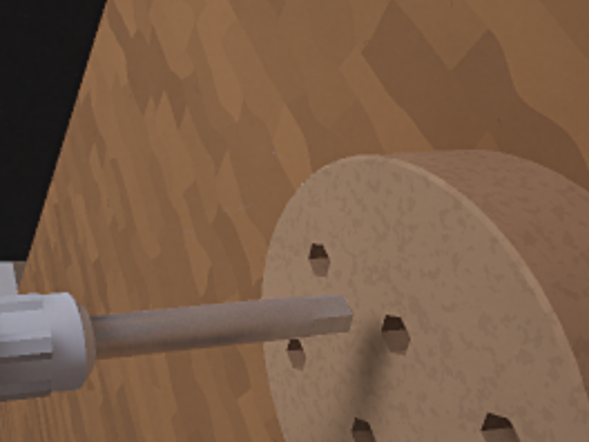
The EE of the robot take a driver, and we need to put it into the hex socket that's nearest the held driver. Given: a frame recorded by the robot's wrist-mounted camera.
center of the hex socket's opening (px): (395, 335)
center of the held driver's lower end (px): (342, 312)
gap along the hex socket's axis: 10 mm
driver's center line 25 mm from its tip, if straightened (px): (239, 322)
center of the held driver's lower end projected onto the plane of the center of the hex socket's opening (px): (383, 308)

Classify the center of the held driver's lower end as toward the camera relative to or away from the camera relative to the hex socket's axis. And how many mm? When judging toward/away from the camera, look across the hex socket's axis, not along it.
away, 2 mm

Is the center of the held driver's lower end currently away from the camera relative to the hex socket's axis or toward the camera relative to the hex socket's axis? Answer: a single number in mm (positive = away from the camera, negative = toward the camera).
2

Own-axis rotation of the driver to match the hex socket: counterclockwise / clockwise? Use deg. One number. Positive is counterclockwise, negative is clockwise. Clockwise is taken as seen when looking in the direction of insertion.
-1.2

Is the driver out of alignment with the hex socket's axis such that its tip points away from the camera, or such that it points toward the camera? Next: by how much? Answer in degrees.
away, 0.6 degrees

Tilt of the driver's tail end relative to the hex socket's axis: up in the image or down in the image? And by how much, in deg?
down, 0.5 degrees
